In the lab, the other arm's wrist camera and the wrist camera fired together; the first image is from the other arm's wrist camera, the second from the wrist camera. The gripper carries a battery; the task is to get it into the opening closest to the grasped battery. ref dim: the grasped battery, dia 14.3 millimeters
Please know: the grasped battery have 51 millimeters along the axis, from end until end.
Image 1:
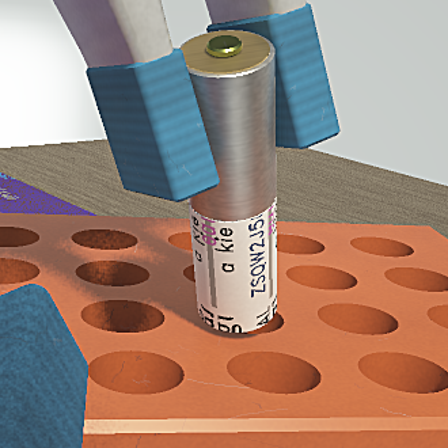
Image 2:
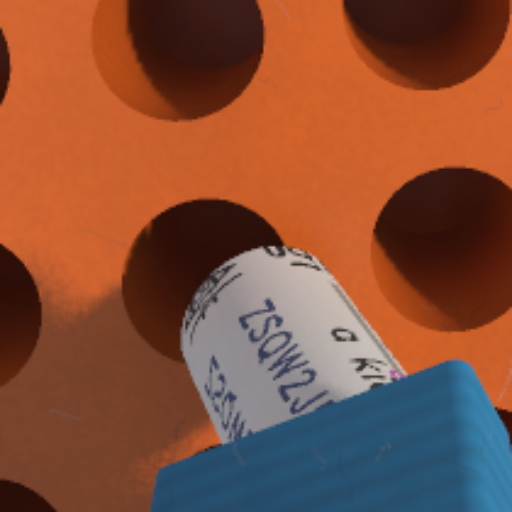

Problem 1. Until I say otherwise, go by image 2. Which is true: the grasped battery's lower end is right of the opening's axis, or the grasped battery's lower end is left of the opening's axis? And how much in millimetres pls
right, 5.4 mm
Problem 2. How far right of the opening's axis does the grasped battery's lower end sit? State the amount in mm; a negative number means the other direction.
5.4
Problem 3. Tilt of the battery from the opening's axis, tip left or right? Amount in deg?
left, 22°
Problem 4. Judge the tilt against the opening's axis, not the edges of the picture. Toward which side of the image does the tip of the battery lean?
Left
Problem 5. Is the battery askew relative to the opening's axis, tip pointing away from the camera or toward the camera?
toward
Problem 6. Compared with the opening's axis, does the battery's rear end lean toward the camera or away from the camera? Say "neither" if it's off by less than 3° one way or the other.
away
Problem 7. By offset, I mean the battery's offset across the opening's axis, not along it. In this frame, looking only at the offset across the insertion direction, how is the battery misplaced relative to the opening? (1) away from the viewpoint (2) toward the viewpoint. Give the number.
1
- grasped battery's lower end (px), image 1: (237, 306)
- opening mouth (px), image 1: (243, 317)
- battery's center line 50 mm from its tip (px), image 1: (224, 50)
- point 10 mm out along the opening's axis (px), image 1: (248, 266)
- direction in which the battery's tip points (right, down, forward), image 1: [0.08, 0.75, 0.65]
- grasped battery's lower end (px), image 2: (261, 320)
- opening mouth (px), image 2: (207, 282)
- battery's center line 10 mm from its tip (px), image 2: (298, 383)
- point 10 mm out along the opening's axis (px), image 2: (194, 324)
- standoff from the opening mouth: 4.1 mm
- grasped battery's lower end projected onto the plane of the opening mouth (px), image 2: (263, 303)
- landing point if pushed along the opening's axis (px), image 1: (235, 327)
